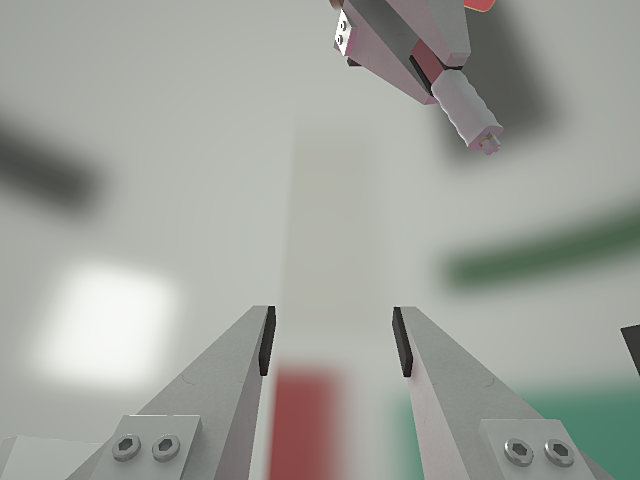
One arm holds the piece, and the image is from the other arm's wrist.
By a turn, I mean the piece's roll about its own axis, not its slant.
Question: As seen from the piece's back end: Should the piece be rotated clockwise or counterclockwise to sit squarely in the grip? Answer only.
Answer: clockwise
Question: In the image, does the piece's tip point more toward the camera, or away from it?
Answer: toward
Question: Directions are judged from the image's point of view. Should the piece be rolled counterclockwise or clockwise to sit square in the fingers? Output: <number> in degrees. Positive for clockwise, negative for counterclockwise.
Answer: -16
